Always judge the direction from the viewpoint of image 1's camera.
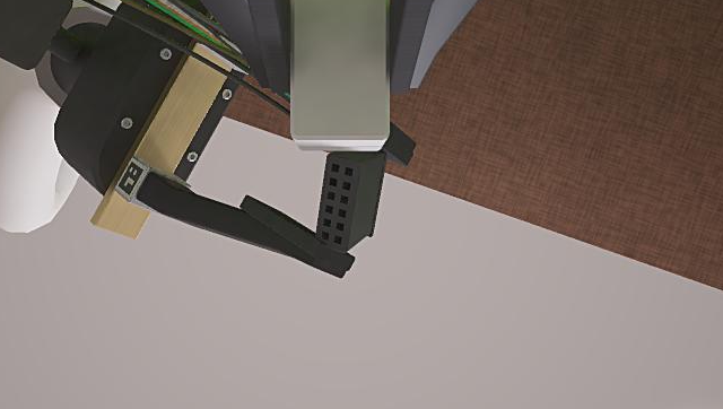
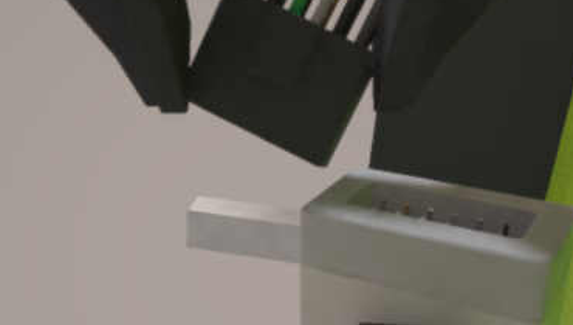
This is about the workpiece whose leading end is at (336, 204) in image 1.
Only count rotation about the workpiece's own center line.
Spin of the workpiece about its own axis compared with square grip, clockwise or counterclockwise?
Counterclockwise
